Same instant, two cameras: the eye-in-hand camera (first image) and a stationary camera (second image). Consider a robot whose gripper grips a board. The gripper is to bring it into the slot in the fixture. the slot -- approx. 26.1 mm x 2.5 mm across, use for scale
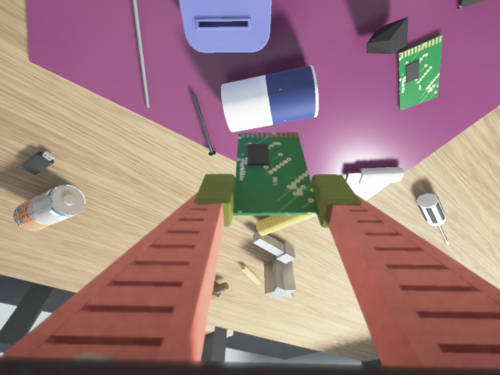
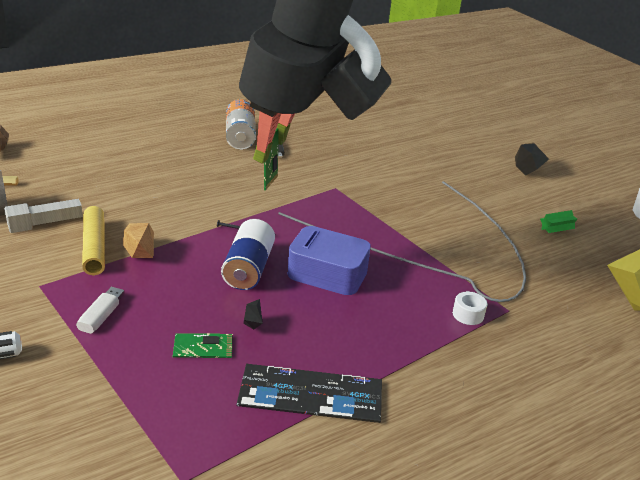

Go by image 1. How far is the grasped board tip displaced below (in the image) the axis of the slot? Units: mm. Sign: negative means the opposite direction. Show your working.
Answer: Tip at [267, 133], slot at [223, 24]
Gap along the axis ≈ 58.1 mm
Pushed straight in, it lands at [263, 84]
Its miss has a component of 60.1 px toward the bottom of the picture
Scale that way ≈ 1.97 px/mm
Offset = 60.1 / 1.97 = 30.5 mm
So: 30.5

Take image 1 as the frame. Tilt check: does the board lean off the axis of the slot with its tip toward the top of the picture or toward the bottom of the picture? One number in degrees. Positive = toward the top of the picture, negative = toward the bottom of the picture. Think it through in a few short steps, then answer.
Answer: Tip at [267, 133]
30 mm back along its center line: [272, 182]
If it were straight, that would be at [271, 180]
The difference has a component of 2.3 px toward the bottom of the picture
At about 2.24 px/mm, that's 2.3 / 2.24 = 1.0 mm
Its rear end leans asin(1.0 / 30) = 2° that way, so its tip points toward the top of the picture
So: 2

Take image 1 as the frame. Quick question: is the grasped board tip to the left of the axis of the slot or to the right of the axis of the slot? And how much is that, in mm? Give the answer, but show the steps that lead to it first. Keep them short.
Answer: Tip at [267, 133], slot at [223, 24]
Gap along the axis ≈ 58.1 mm
Pushed straight in, it lands at [263, 84]
Its miss has a component of 39.7 px right
Scale that way ≈ 1.76 px/mm
Offset = 39.7 / 1.76 = 22.6 mm
So: right, 22.6 mm

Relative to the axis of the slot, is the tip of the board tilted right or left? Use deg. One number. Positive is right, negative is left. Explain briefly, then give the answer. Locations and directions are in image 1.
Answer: Tip at [267, 133]
30 mm back along its center line: [272, 182]
If it were straight, that would be at [271, 180]
The difference has a component of 1.0 px right
At about 2.99 px/mm, that's 1.0 / 2.99 = 0.3 mm
Its rear end leans asin(0.3 / 30) = 1° that way, so its tip points left
So: -1
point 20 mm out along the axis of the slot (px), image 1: [218, 31]
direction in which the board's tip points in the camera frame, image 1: [0.00, -0.71, 0.70]
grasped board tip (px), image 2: [271, 183]
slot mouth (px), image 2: [311, 238]
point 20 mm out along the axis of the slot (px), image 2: [312, 219]
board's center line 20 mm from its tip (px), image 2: [271, 161]
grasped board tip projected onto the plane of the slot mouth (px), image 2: [268, 242]

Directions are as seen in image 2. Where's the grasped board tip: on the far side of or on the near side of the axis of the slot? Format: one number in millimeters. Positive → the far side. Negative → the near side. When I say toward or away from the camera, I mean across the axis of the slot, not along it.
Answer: -10.3
